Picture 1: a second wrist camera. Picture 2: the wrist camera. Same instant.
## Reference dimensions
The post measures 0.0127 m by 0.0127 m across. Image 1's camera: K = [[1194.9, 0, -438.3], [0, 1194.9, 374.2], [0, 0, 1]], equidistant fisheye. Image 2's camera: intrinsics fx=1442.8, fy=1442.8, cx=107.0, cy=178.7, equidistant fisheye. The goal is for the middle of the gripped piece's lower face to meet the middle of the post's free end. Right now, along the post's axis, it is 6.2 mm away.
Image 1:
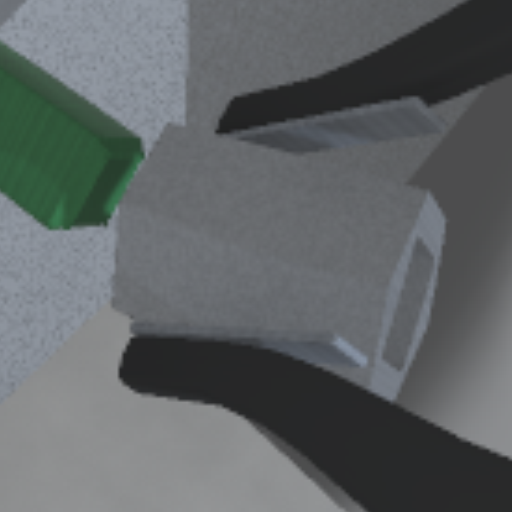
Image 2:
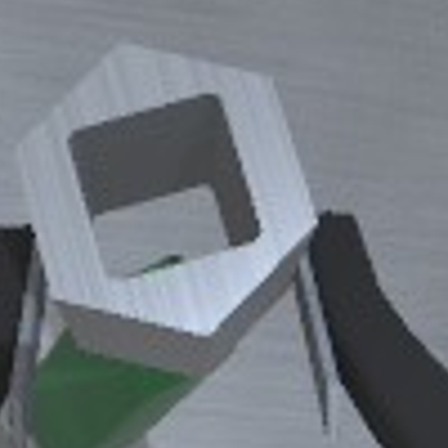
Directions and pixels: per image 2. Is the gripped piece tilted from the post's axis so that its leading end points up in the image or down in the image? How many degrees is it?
11 degrees up

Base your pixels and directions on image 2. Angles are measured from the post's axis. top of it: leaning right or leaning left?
left

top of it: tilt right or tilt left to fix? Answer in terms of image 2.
right

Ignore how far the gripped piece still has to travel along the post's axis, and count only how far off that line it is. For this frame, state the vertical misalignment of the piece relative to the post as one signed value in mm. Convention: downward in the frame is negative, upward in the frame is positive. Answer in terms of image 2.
+4.2 mm

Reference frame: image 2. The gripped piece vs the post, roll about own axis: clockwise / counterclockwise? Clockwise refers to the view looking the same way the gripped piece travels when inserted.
clockwise
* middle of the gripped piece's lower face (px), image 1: [160, 227]
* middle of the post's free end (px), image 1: [107, 192]
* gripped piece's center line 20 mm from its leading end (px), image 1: [313, 274]
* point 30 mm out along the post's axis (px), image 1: [306, 352]
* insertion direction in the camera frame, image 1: [-0.52, -0.62, 0.58]
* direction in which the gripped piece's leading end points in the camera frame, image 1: [-0.58, -0.32, 0.75]
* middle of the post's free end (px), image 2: [165, 319]
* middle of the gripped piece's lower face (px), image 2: [167, 260]
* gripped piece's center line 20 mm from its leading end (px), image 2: [165, 217]
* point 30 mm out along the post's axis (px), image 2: [264, 207]
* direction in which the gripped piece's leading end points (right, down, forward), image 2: [0.05, 0.24, 0.97]
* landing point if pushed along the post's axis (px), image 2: [150, 281]
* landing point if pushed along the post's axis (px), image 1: [121, 197]

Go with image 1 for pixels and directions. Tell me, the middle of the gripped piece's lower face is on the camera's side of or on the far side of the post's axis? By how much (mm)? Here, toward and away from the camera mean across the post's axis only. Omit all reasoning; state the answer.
4.4 mm to the far side

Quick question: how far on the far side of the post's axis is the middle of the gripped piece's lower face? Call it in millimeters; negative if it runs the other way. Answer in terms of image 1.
4.4

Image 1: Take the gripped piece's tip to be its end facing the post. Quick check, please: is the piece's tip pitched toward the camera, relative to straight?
No

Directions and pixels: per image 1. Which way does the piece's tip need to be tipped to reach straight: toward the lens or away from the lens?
Toward the lens, by 7°.

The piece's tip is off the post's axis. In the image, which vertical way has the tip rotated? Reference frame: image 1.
Down

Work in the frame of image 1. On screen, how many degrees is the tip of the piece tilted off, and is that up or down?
19°, down
